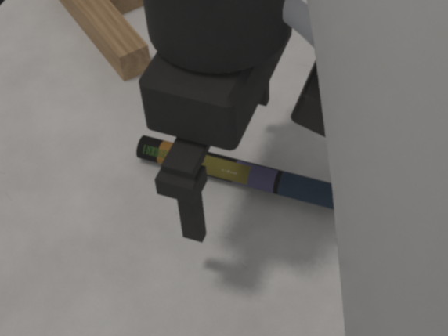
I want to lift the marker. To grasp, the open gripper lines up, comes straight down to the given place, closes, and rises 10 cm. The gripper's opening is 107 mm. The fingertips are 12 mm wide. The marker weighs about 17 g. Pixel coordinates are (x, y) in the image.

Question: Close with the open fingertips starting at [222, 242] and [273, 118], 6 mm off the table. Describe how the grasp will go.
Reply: It's held firmly, and lifts cleanly.
